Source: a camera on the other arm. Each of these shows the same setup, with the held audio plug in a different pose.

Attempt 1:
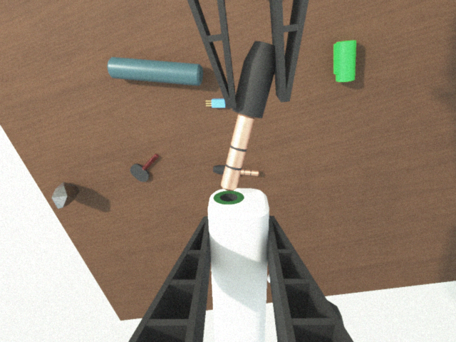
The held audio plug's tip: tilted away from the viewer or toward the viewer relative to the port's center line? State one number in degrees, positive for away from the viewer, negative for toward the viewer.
-5
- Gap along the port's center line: 3.2 mm

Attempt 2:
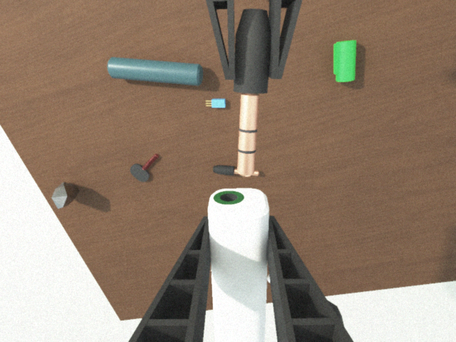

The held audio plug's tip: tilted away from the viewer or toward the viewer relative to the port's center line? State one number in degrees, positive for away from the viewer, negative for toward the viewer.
-2
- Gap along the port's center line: 10.8 mm

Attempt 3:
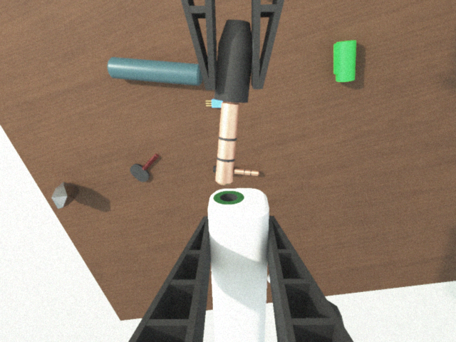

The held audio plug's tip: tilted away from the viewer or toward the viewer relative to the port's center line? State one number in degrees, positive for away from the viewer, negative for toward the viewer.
-4
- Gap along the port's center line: 8.2 mm
